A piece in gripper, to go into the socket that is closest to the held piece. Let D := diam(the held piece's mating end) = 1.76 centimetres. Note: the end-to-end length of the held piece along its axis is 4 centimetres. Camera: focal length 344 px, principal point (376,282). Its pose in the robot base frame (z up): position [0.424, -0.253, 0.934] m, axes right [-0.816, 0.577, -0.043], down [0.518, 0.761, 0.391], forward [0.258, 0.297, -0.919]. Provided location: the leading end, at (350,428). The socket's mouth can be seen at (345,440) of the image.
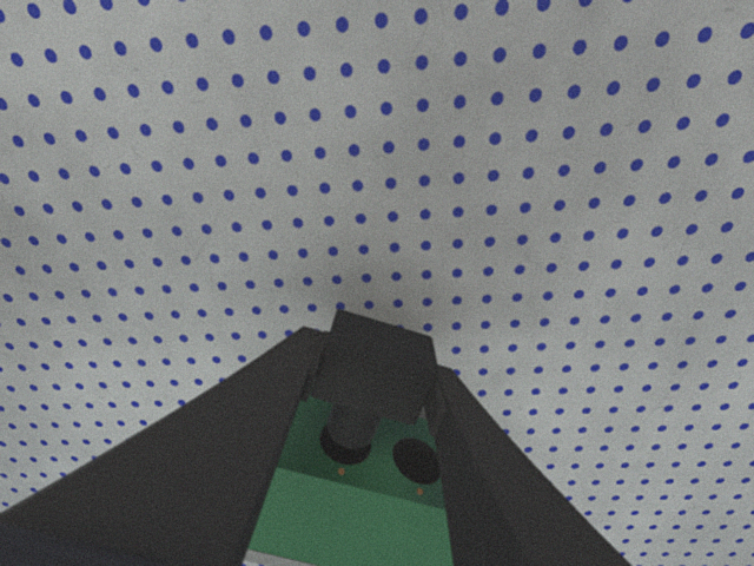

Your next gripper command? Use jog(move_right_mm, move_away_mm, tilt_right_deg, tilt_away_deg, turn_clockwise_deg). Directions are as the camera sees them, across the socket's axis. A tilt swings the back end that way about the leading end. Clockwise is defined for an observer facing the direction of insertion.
jog(0.1, -0.5, 0, 0, 0)
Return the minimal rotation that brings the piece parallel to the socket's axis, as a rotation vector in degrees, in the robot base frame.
[0, 0, 0]
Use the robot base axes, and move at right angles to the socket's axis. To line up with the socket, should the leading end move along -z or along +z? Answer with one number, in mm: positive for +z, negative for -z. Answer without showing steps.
0.5
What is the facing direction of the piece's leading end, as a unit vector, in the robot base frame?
[0.80, 0.60, 0.00]
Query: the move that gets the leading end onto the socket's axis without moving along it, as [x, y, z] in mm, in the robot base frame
[0.0, 0.0, 0.5]
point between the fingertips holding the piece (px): (374,357)
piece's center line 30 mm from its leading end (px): (375,363)
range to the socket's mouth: 13.9 cm
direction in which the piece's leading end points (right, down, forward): [-0.30, 0.87, 0.39]
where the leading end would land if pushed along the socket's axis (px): (346,439)
